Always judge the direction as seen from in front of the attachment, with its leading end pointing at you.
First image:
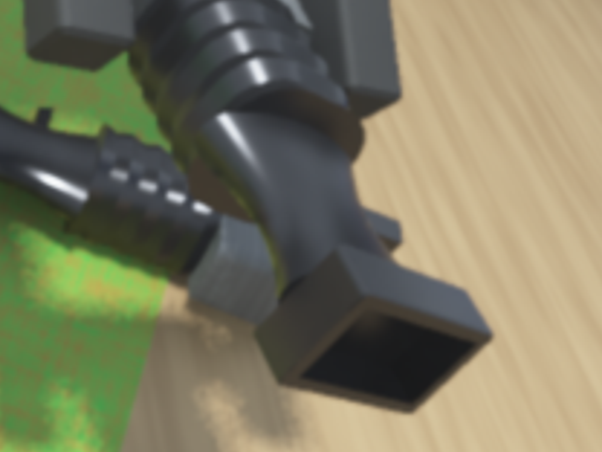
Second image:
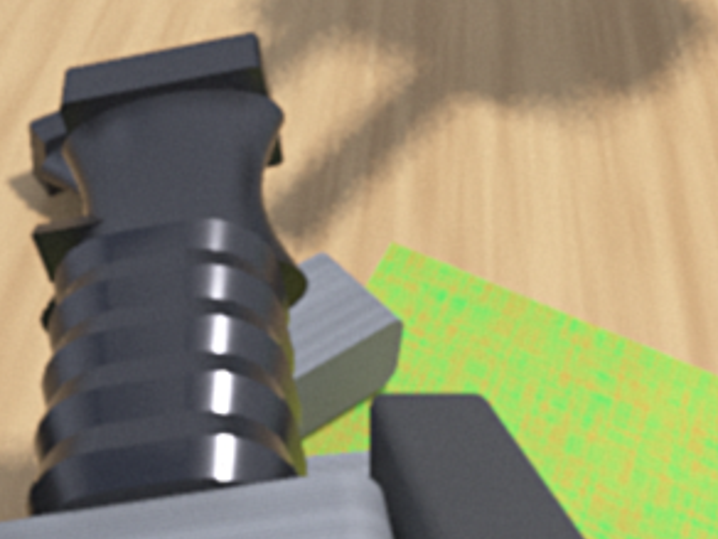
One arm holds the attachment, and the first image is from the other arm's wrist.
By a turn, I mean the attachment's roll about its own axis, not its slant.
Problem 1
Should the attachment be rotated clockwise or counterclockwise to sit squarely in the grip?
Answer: Counterclockwise

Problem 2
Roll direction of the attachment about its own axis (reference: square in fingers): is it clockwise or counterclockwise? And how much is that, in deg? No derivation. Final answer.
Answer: Clockwise, 13°

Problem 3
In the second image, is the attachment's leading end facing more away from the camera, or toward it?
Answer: Away
